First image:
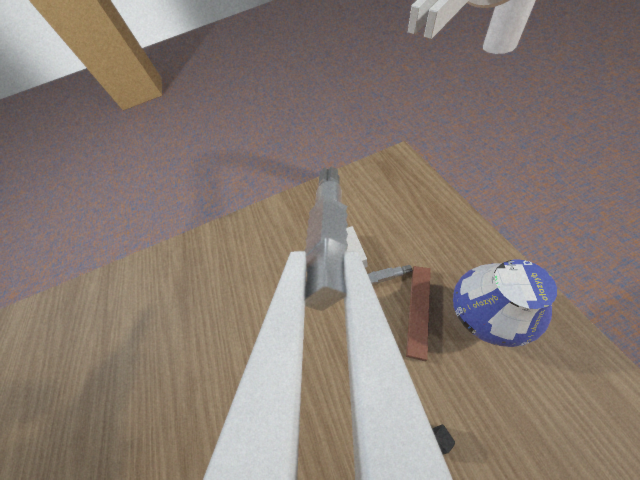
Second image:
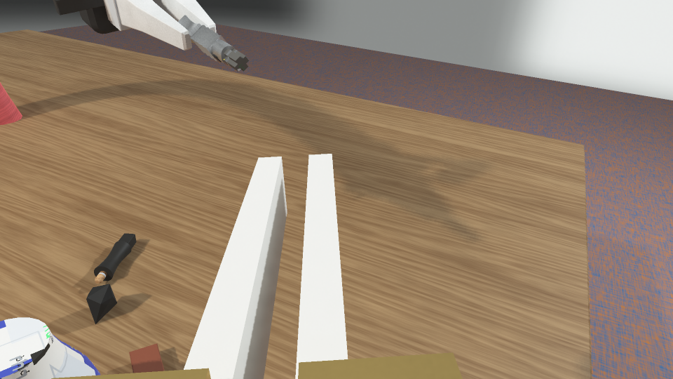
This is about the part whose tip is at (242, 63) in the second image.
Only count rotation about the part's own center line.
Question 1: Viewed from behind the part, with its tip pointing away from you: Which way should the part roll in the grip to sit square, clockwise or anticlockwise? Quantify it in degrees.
31° anticlockwise
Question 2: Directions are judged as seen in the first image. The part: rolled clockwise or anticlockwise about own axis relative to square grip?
clockwise
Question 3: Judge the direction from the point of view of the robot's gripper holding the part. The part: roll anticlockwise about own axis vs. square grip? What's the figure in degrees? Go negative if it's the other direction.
-31
